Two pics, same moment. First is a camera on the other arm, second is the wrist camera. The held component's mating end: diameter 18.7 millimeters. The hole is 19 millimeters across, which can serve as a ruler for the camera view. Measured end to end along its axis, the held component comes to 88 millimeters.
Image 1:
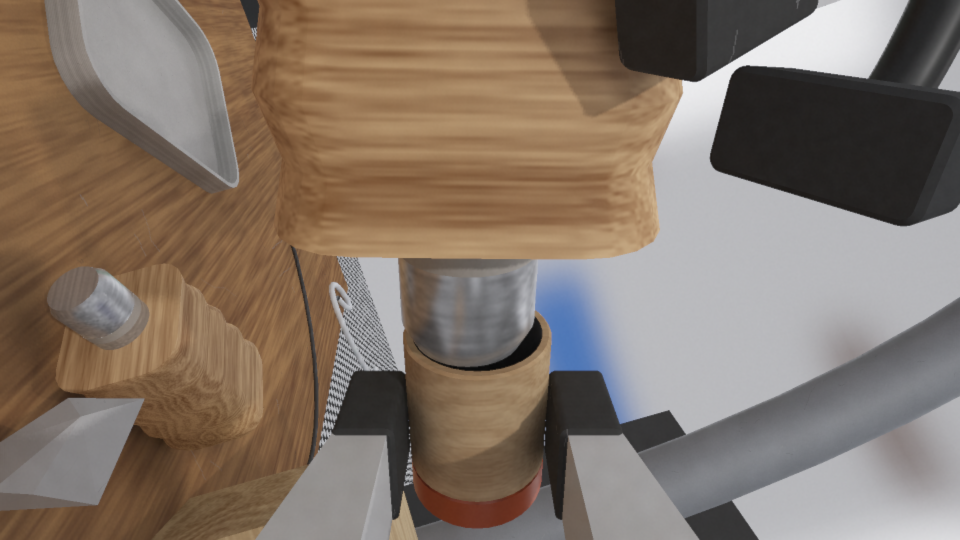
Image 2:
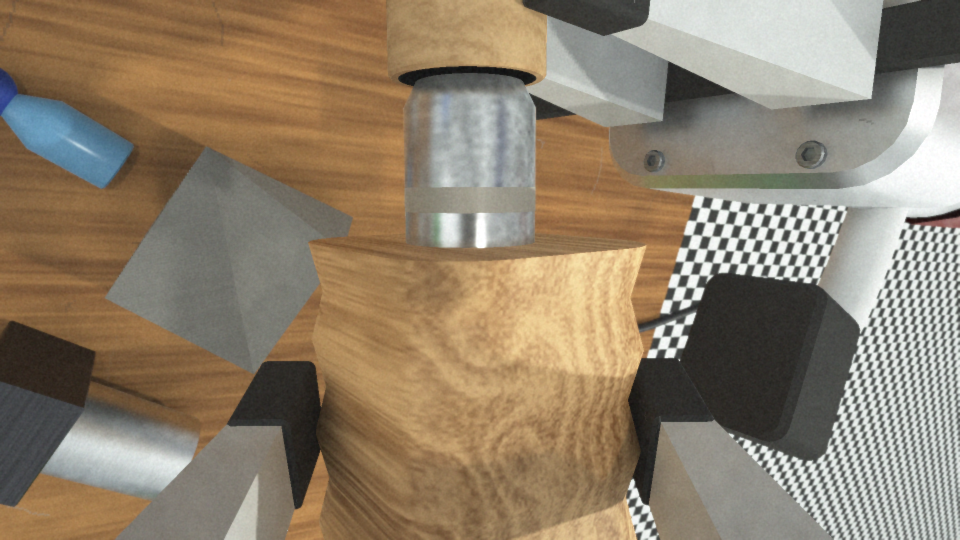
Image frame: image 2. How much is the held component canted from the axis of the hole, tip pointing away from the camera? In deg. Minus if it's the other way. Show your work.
Tip at (469, 84)
50 mm back along its center line: (471, 424)
If it were straight, that would be at (471, 422)
The difference has a component of 1.8 px nearer to the camera
At about 2.68 px/mm, that's 1.8 / 2.68 = 0.7 mm
Its rear end leans asin(0.7 / 50) = 1° that way, so its tip points further from the camera
=> 1
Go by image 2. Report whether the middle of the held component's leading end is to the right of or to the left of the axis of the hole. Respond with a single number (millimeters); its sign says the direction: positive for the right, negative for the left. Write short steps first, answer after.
Tip at (469, 84), hole at (467, 79)
Gap along the axis ≈ 0.3 mm
Pushed straight in, it lands at (469, 82)
Its miss has a component of 2.1 px to the right
Scale that way ≈ 7.16 px/mm
Offset = 2.1 / 7.16 = 0.3 mm
=> 0.3
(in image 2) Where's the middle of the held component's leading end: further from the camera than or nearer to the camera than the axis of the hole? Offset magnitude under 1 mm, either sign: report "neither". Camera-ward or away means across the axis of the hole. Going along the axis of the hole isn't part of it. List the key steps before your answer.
Image 2: tip at (469, 84), hole at (467, 79)
Image 1: tip at (467, 333), hole at (477, 329)
Let g be the gap along the axis, d the offset away from image 2's camera, and s the offset to the right in image 2
s ≈ 0.3 mm
In image 2 it looks 0.6 mm out along the axis: 0.99 g + 0.17 d = 0.6
In image 1 it looks -1.4 mm across the axis (right is positive): -0.82 d + 0.57 s = -1.4
Solving: g = 0.3 mm, d = 1.9 mm
=> Further
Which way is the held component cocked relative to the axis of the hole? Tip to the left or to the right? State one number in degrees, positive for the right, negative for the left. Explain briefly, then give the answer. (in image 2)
Tip at (469, 84)
50 mm back along its center line: (471, 424)
If it were straight, that would be at (471, 422)
The difference has a component of 0.1 px to the right
At about 6.6 px/mm, that's 0.1 / 6.6 = 0.0 mm
Its rear end leans asin(0.0 / 50) = 0° that way
=> 0
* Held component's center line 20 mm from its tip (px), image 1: (468, 204)
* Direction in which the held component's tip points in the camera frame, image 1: [-0.01, 0.89, 0.46]
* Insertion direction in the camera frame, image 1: [0.00, 0.88, 0.47]
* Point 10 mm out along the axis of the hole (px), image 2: (467, 153)
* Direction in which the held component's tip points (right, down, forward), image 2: [-0.01, -0.99, -0.11]
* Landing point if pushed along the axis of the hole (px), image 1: (467, 335)
